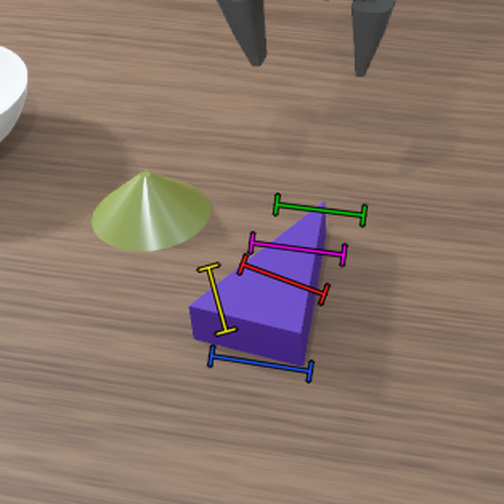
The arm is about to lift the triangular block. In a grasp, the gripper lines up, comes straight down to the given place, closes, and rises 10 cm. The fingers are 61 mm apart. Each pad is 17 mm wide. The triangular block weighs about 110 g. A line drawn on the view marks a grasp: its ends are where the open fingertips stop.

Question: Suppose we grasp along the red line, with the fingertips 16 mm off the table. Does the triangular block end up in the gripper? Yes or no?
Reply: Yes
